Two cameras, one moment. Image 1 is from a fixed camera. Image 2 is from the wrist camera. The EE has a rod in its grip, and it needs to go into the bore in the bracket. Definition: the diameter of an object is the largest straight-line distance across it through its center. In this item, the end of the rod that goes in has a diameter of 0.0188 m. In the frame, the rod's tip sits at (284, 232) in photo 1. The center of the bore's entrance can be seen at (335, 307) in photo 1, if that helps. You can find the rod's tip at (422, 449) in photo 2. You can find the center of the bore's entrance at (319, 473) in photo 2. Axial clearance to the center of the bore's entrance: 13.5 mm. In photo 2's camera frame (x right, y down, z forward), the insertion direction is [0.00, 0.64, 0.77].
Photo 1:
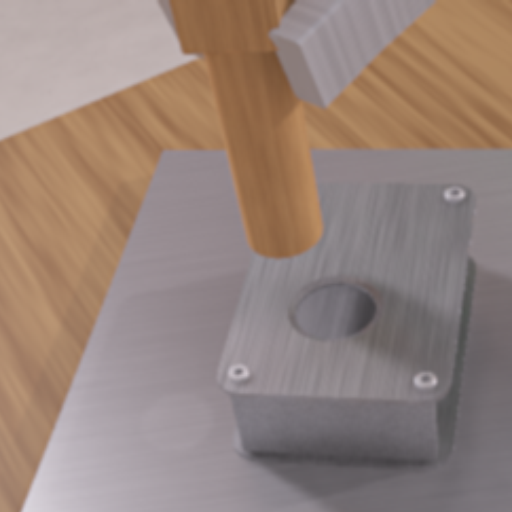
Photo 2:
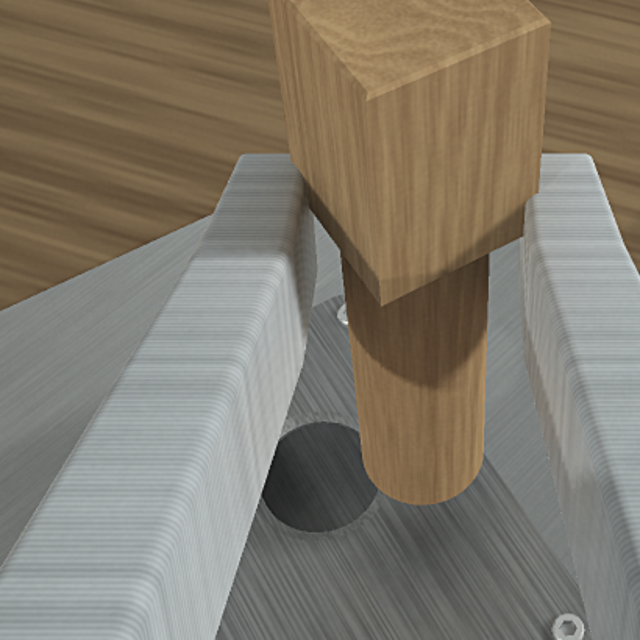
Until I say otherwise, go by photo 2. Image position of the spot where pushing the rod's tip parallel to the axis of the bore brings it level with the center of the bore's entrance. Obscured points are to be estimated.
(424, 489)

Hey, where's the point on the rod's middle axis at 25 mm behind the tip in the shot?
(419, 357)

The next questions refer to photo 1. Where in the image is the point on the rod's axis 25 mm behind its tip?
(267, 147)

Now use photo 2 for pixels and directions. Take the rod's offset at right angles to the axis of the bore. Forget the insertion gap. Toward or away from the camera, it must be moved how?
Away from the camera

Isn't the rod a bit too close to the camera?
Yes

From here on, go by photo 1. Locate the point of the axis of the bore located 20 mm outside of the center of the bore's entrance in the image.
(327, 243)

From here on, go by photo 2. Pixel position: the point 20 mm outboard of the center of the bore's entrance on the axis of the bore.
(309, 412)

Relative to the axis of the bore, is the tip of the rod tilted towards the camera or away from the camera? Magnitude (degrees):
2° towards

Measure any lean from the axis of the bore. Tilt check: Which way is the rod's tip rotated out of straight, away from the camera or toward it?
The tip is rotated 2° toward the camera.

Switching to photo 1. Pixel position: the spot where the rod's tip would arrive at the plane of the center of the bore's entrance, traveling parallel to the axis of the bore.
(291, 274)

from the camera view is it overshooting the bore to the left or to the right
to the left

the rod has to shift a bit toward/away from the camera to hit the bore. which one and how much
toward, 15 mm

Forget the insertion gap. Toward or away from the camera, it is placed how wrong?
Too far away from the camera

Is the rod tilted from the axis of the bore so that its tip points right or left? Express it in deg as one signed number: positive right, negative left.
2

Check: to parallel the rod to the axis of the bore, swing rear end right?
yes
